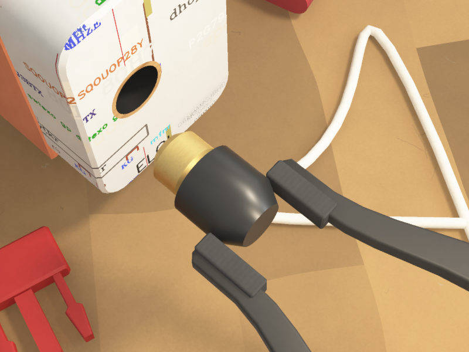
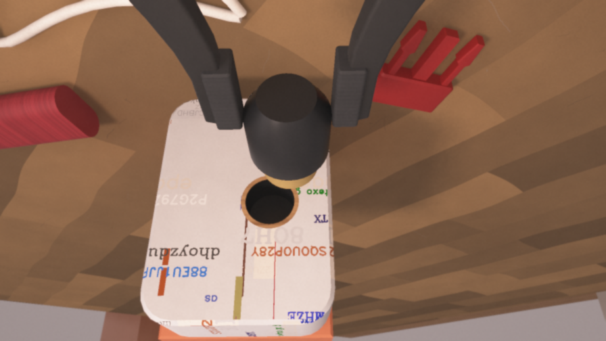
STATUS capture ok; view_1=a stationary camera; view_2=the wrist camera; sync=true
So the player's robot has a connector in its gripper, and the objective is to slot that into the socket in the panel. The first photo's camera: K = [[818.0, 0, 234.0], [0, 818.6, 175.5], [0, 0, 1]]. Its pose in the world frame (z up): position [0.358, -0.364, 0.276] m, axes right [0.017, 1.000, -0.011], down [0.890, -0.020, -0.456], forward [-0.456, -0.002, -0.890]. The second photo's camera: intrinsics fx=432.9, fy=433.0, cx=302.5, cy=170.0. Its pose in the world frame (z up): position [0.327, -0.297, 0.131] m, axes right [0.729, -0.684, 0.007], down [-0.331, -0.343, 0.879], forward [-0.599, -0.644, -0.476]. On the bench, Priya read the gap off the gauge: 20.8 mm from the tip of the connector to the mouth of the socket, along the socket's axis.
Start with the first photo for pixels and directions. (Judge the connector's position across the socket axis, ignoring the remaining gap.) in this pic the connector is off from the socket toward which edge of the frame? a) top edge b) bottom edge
b
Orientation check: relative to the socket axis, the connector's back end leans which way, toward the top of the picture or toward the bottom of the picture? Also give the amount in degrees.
0°
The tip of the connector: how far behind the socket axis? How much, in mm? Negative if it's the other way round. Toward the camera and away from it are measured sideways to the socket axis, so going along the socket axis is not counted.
-0.6
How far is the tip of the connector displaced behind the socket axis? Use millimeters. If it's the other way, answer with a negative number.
-0.6
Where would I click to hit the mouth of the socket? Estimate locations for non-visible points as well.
(137, 90)
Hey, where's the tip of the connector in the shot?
(168, 150)
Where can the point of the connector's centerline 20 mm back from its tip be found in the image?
(217, 190)
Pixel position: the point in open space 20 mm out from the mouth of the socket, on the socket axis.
(184, 127)
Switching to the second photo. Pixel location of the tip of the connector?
(290, 167)
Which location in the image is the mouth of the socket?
(269, 201)
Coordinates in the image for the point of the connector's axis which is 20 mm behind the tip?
(288, 133)
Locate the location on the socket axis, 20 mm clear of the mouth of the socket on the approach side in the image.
(265, 175)
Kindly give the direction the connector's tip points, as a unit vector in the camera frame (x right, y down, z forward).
[0.00, 0.48, 0.88]
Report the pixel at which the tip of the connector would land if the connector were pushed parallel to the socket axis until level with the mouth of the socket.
(292, 195)
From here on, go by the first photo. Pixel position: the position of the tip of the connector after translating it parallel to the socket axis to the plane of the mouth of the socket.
(119, 110)
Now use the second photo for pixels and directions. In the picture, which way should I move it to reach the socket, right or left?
left
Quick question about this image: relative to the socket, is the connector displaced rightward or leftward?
It's displaced rightward.
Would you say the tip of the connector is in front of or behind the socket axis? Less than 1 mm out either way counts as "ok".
Behind
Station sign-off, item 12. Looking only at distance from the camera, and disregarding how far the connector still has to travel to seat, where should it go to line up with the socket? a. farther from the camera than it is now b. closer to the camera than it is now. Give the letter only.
b
